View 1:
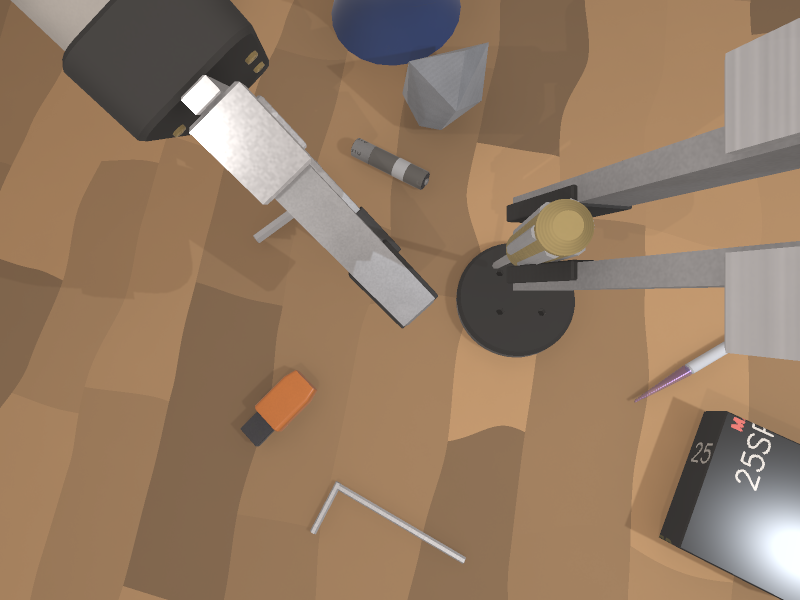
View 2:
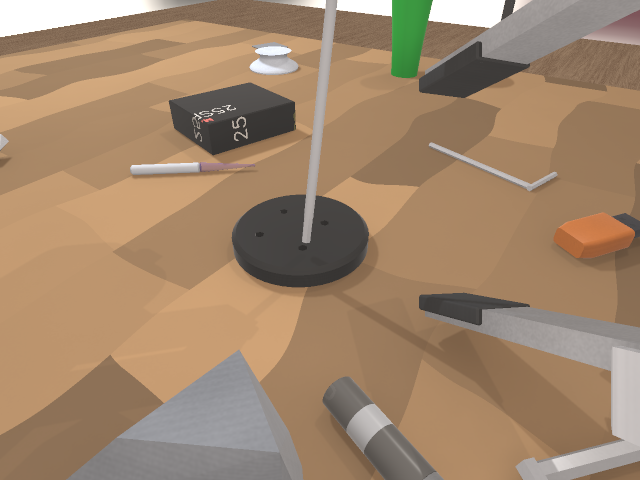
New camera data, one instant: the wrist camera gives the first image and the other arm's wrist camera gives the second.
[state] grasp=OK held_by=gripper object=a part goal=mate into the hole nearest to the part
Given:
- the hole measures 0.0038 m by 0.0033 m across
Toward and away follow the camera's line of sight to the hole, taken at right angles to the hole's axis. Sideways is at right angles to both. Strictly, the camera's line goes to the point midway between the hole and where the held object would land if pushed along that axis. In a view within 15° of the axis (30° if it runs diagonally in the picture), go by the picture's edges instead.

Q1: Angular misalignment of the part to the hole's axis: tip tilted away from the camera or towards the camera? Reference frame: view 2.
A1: Towards
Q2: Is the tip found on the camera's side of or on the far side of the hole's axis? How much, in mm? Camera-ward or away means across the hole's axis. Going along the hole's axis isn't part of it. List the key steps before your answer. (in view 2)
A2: View 2: tip at [305, 241], hole at [302, 247]
View 1: tip at [495, 265], hole at [499, 272]
Let g be the gap along the axis, d the offset away from view 2's camera, and s the offset to the right in view 2
s ≈ 1.3 mm
In view 2 it looks 2.2 mm out along the axis: 0.8 g + 0.61 d = 2.2
In view 1 it looks 2.4 mm out along the axis: 0.31 g - 0.58 d - 0.75 s = 2.4
Solving: g = 5.1 mm, d = -3.1 mm
=> Camera's side, 3.1 mm
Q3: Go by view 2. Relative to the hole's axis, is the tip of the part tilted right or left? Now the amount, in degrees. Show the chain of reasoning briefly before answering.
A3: Tip at [305, 241]
50 mm back along its center line: [320, 106]
If it were straight, that would be at [303, 113]
The difference has a component of 18.2 px right
At about 3.09 px/mm, that's 18.2 / 3.09 = 5.9 mm
Its top leans asin(5.9 / 50) = 7° that way, so its tip points left
=> Left, 7°
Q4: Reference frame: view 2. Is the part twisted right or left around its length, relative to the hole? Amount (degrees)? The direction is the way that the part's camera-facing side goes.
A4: Can't tell exactly from this view: probably between 4° left and 30° right. A closer look or another angle would help.
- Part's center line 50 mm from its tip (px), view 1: [510, 257]
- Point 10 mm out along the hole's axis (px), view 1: [502, 266]
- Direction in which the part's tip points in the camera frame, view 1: [0.09, 0.00, 1.00]
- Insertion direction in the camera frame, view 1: [0.08, 0.24, 0.97]
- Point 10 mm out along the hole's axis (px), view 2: [302, 226]
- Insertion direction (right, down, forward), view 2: [0.00, 0.81, 0.59]
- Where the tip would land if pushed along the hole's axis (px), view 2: [306, 252]
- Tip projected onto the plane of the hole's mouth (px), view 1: [494, 268]
